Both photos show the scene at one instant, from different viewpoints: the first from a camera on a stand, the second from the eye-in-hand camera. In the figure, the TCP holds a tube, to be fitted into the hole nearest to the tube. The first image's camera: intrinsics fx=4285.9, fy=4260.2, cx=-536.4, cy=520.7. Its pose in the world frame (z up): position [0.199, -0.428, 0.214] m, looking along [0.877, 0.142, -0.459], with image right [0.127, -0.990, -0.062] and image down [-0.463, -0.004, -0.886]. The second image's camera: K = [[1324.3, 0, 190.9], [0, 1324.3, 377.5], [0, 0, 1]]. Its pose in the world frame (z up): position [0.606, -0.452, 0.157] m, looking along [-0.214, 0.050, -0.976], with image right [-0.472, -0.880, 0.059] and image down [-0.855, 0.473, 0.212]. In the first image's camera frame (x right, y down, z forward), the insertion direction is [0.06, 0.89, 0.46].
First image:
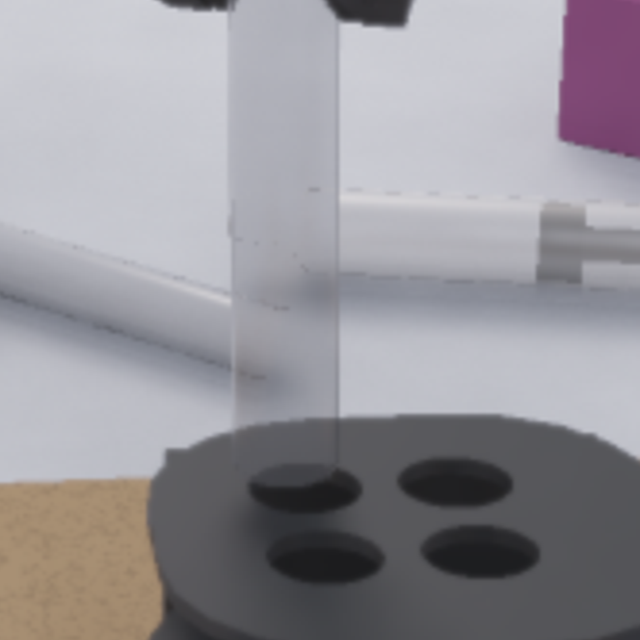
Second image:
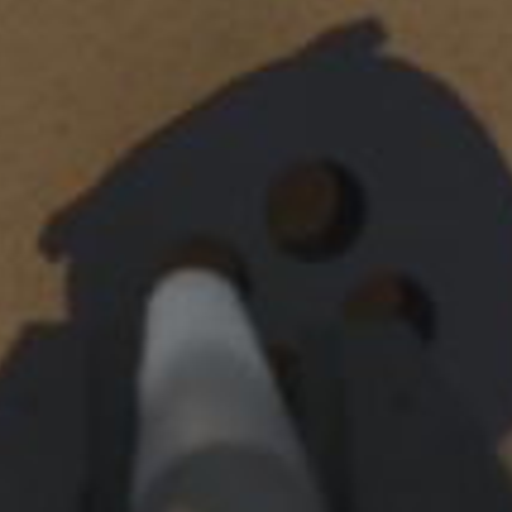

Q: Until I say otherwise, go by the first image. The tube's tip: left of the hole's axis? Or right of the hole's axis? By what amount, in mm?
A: Left, 1.9 mm
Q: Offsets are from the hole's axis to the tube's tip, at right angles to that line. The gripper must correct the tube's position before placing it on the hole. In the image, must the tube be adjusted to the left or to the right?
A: To the right
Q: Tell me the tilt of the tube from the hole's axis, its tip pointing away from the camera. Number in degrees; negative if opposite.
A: -1
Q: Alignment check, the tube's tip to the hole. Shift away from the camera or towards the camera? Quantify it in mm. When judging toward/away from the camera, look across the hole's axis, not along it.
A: Away, 2.1 mm
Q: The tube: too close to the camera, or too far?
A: Too close
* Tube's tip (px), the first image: (285, 467)
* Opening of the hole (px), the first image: (305, 488)
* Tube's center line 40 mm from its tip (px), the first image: (284, 86)
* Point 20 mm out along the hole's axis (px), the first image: (310, 305)
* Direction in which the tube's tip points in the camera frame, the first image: [0.09, 0.90, 0.43]
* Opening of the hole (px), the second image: (201, 287)
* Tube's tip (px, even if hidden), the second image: (195, 317)
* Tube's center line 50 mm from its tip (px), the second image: (212, 431)
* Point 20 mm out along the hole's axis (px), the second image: (215, 318)
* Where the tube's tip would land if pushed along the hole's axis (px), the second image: (193, 312)
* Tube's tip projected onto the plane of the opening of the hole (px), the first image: (285, 497)
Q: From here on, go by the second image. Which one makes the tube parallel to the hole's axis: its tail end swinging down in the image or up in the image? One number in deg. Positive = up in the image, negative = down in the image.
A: -1
